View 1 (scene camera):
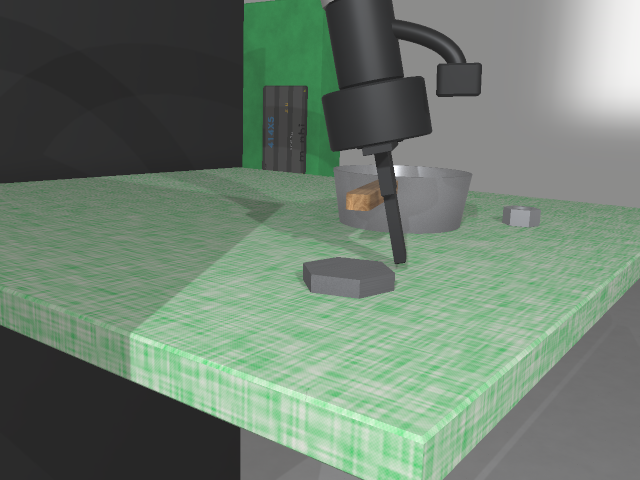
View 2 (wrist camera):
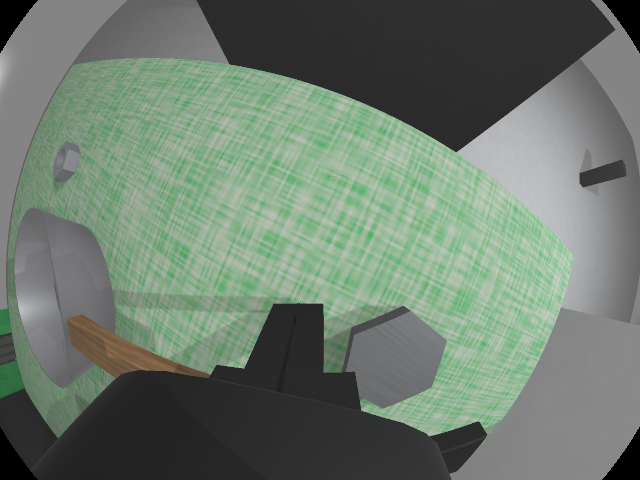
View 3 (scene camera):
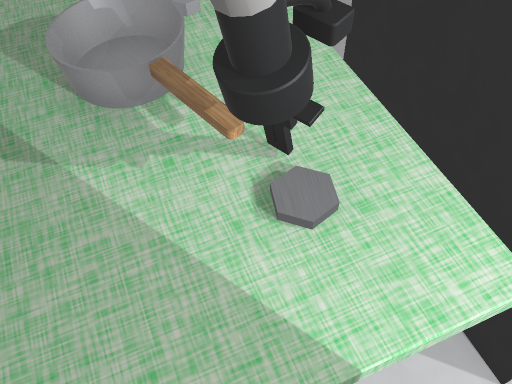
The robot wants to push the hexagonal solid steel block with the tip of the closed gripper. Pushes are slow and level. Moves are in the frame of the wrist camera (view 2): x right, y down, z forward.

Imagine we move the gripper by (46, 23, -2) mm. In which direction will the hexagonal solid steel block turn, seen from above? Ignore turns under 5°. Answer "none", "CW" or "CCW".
CW
